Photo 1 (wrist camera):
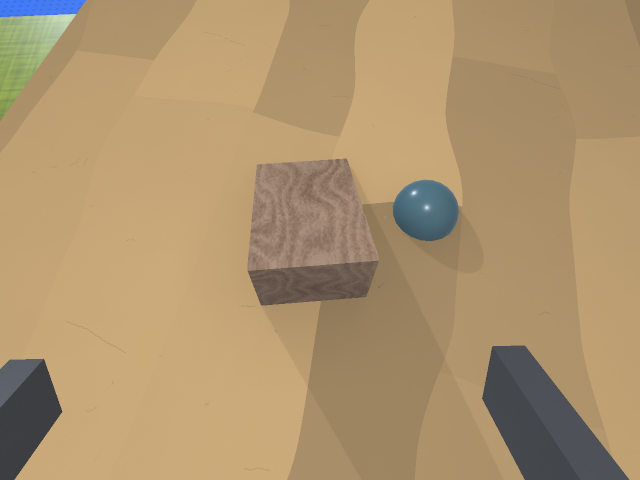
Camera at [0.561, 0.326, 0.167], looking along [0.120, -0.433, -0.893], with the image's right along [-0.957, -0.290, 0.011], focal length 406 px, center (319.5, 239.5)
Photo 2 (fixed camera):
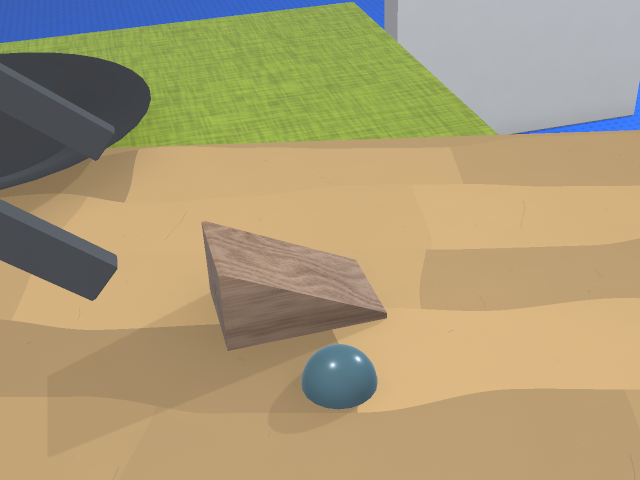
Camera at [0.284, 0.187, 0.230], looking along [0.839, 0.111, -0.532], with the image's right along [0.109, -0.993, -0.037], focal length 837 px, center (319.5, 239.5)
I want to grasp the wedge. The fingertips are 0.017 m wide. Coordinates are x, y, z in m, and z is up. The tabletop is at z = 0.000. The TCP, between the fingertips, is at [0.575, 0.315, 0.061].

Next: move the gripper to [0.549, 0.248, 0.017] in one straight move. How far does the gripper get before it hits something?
About 0.075 m

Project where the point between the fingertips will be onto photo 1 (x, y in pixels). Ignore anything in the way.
[398, 251]
